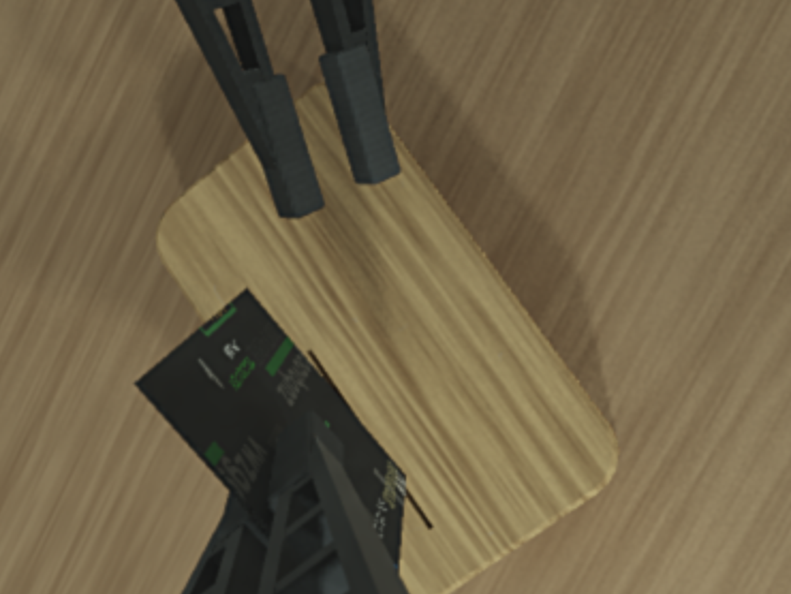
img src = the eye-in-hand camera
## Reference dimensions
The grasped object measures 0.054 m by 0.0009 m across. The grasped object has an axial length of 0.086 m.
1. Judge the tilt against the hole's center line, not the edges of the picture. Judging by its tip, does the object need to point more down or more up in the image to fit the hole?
down
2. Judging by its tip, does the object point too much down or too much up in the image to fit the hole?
up
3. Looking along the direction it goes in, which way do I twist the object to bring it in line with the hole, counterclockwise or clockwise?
Twist it 2° clockwise.
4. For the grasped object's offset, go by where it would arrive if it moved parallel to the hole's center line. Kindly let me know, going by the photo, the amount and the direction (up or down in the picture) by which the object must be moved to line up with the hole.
Down, 12.1 mm
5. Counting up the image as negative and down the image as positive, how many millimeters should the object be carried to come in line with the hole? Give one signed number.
+12.1 mm
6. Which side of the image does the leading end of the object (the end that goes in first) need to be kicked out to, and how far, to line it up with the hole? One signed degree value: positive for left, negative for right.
-10°
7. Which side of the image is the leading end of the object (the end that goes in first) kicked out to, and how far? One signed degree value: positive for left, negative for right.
10°
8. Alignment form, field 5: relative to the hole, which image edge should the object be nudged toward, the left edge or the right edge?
Right edge
